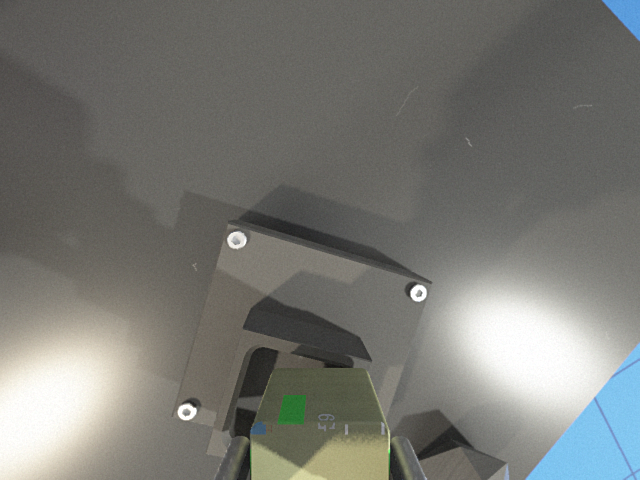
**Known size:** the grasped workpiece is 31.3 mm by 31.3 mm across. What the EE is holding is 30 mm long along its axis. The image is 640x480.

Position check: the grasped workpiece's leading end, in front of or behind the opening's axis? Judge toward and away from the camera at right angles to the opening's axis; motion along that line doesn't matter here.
Behind

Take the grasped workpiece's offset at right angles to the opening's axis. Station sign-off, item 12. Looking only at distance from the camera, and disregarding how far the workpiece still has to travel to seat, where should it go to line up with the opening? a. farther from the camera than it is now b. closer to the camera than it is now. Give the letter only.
b

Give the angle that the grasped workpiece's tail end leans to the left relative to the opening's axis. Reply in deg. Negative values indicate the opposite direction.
4.7

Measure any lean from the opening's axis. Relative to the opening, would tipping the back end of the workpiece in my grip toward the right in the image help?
Yes

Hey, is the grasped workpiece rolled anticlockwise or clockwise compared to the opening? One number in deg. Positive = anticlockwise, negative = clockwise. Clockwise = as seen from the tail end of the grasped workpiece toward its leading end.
17.0

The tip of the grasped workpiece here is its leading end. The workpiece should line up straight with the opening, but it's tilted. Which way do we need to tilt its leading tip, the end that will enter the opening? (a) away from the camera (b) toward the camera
b

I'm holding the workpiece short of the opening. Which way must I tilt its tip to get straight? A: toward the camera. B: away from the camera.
A
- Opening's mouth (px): (289, 407)
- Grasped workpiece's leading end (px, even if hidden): (319, 416)
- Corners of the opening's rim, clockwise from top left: (253, 347), (353, 372), (323, 464), (224, 443)
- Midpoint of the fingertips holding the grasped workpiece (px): (319, 454)
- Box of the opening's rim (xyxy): [224, 347, 353, 464]
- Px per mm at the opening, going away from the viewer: 2.9
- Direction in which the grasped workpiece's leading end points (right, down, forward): [0.00, 0.00, 1.00]
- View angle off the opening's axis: 34.4 degrees
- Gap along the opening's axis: 0.0037 m
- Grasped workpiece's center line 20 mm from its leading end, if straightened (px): (326, 469)
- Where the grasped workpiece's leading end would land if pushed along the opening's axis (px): (319, 408)
